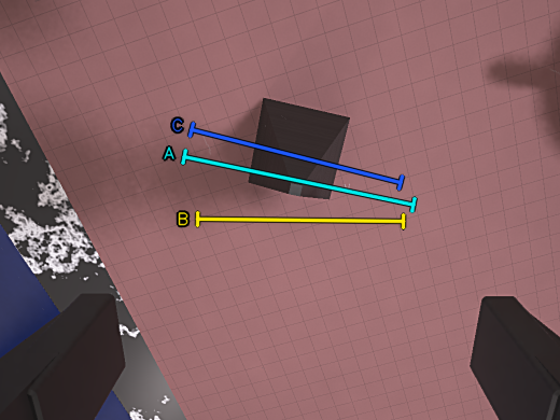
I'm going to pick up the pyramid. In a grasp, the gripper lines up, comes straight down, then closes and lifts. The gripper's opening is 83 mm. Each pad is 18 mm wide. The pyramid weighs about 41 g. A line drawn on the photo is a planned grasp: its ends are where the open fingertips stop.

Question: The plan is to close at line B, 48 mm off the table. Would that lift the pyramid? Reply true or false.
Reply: false
